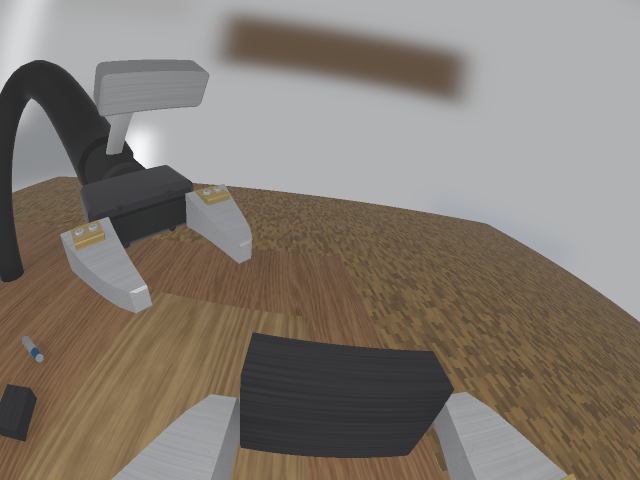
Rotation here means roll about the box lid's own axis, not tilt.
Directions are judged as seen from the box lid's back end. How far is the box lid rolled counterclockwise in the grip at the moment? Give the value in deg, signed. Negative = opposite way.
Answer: -11

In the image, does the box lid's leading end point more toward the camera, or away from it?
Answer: away

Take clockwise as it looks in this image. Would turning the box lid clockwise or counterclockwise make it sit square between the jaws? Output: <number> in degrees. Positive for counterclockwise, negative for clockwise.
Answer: +11
